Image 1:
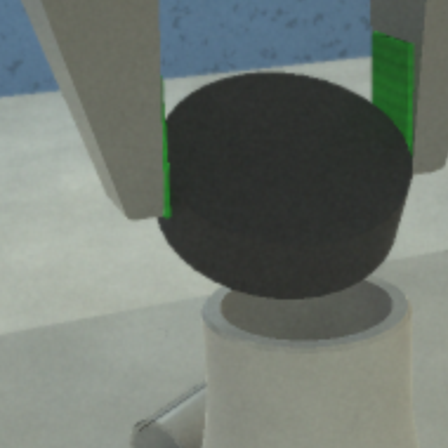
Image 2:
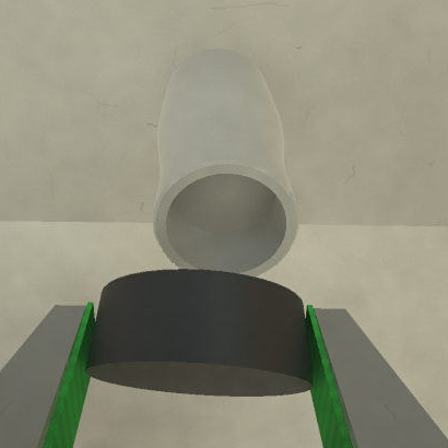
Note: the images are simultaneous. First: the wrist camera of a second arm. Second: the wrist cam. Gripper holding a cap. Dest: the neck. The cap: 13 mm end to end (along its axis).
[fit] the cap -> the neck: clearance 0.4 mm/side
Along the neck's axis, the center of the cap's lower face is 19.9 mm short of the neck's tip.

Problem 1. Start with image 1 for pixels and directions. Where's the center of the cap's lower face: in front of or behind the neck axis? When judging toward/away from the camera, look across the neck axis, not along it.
in front
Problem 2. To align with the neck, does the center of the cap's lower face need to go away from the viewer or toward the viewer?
away
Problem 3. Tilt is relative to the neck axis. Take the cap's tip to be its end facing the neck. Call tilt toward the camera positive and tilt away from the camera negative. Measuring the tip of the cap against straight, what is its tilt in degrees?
-26°
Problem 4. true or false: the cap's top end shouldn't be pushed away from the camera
false
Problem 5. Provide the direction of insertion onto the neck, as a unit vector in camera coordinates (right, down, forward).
[0.07, 0.94, 0.34]
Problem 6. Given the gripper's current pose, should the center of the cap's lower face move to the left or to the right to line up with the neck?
right
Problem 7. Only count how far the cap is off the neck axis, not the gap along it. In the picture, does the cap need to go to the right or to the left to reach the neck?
It needs to go to the right.
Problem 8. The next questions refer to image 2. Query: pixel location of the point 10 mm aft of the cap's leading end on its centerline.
(198, 362)
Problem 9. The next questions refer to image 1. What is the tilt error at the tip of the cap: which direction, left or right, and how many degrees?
Left, 8°
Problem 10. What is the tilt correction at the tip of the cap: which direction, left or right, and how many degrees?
Right, 8°
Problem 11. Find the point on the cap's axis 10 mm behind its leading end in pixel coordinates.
(282, 164)
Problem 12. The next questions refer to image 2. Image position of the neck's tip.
(226, 226)
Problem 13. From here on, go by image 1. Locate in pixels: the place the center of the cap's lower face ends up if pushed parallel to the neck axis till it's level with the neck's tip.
(279, 314)
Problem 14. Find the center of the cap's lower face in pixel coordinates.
(275, 207)
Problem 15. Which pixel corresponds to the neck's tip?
(305, 303)
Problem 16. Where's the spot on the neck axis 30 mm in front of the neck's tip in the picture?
(301, 142)
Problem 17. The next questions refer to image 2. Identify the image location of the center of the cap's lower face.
(201, 302)
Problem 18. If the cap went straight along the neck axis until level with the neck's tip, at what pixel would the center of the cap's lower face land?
(202, 232)
